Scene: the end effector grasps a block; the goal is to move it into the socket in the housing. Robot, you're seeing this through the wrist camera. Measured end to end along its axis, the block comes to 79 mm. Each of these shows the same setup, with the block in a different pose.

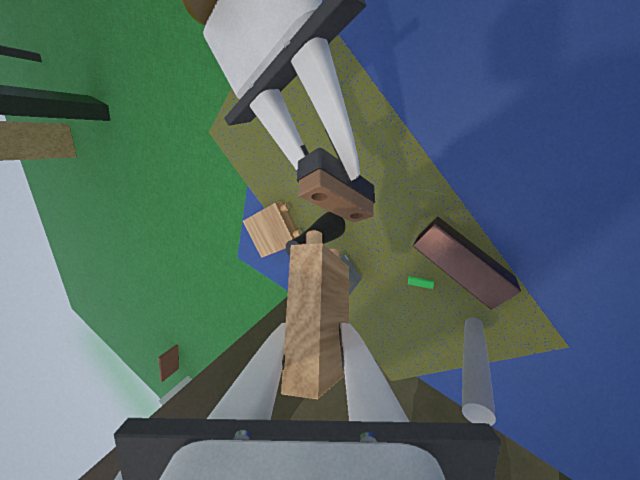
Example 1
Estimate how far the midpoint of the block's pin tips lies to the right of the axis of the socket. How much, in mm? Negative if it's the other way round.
-9.4

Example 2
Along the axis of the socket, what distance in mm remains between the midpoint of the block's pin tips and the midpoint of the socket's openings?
22.2 mm

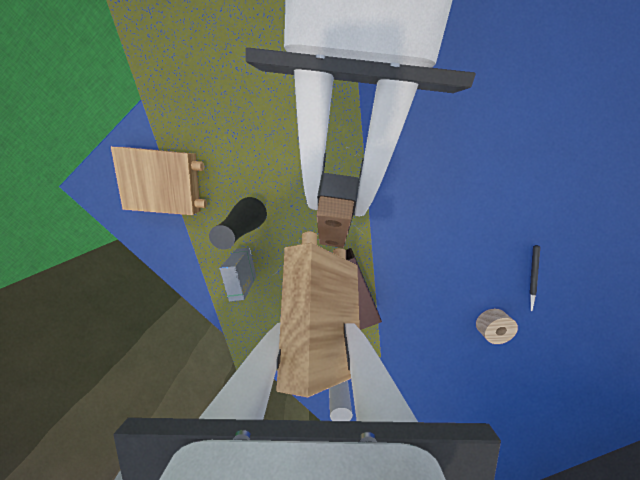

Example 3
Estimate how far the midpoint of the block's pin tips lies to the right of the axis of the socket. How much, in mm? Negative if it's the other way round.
-3.2

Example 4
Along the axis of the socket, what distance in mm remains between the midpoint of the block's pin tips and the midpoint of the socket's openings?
4.2 mm

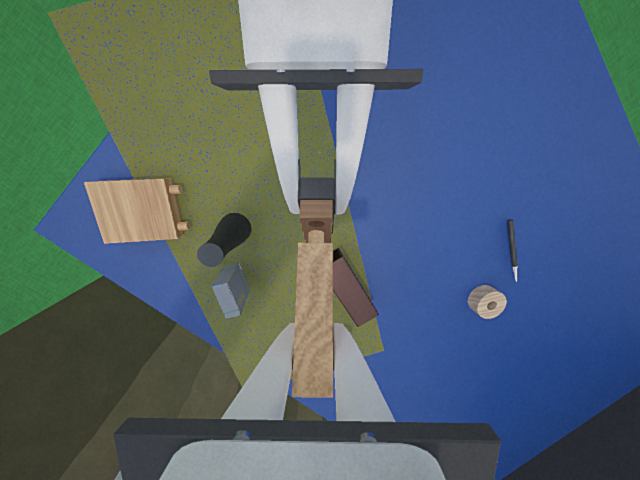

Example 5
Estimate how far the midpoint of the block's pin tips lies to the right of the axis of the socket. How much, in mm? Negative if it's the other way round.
0.0

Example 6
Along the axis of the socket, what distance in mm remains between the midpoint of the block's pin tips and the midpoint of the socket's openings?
5.1 mm

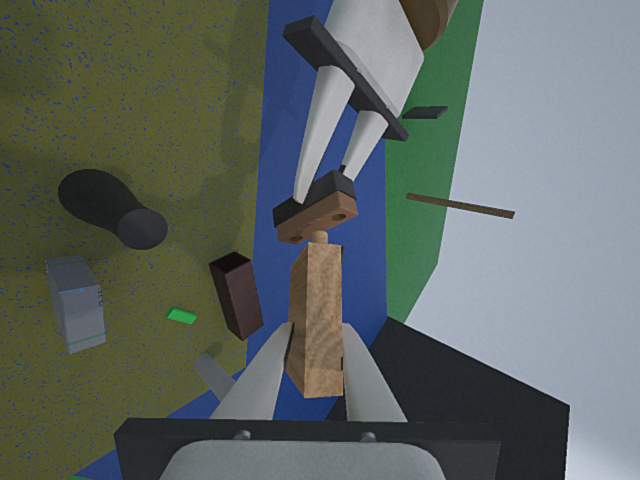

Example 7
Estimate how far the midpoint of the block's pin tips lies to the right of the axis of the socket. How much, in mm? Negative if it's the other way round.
-3.6

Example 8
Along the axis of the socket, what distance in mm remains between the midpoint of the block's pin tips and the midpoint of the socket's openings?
7.9 mm

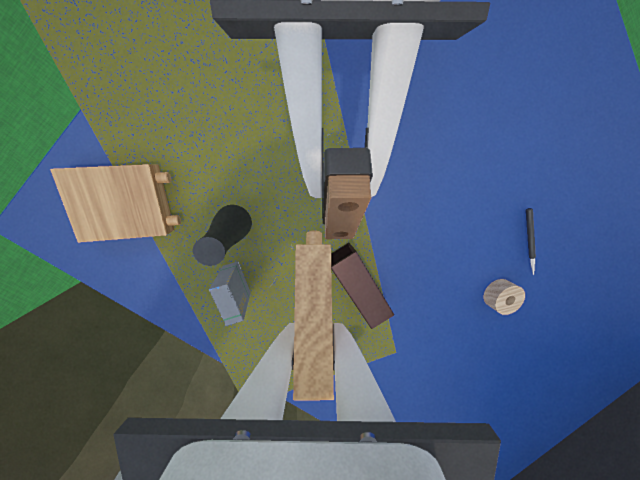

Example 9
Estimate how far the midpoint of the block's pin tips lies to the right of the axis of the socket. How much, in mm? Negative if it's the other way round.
-16.7

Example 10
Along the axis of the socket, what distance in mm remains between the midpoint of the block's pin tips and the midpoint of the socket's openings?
1.6 mm
